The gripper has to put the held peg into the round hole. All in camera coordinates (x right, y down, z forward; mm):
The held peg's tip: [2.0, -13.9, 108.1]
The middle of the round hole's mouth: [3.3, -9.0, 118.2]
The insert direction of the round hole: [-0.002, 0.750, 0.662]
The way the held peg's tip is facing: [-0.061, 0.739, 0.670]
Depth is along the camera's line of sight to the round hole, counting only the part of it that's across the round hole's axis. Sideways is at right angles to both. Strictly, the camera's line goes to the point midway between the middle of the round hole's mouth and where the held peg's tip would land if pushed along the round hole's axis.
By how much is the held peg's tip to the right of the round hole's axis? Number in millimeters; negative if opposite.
-1
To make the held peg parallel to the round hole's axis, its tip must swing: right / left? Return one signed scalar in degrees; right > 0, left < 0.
3
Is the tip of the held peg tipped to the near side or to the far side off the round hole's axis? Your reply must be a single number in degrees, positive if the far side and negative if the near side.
1
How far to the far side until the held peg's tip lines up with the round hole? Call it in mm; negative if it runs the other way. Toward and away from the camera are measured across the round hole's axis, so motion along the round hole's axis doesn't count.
4
